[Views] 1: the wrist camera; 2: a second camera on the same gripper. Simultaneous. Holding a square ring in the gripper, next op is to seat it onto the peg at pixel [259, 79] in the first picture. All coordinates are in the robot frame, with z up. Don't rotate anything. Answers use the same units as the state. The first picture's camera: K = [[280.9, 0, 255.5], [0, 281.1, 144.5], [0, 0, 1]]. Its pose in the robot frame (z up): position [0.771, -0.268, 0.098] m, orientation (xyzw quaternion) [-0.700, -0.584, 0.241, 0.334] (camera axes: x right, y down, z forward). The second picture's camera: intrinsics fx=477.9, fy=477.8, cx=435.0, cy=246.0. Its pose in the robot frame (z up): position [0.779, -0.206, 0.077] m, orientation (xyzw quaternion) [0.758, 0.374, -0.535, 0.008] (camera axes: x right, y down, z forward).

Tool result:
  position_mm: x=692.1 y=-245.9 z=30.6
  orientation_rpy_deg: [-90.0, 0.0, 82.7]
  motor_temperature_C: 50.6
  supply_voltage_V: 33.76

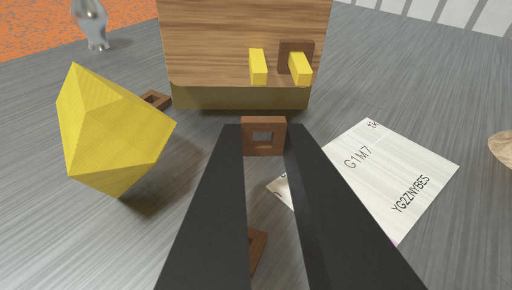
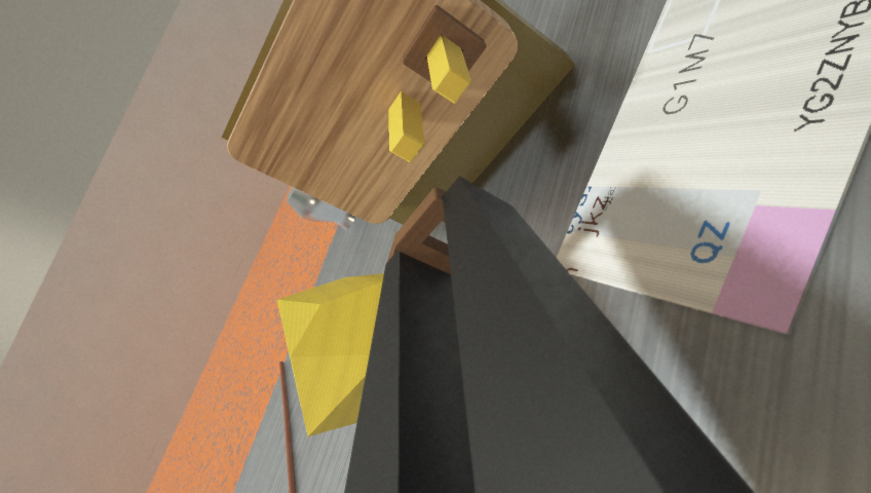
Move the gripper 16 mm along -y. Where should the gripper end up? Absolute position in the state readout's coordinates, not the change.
x=692.1 y=-261.9 z=30.6
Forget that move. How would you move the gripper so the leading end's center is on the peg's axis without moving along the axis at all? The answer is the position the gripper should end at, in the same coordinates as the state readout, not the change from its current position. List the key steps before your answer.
Now at x=692.1 y=-245.9 z=30.6
Move by x=0.1 y=0.6 z=9.3
x: 692.1 + 0.1 = 692.2
y: -245.9 + 0.6 = -245.3
z: 30.6 + 9.3 = 39.9
Answer: x=692.2 y=-245.3 z=39.9
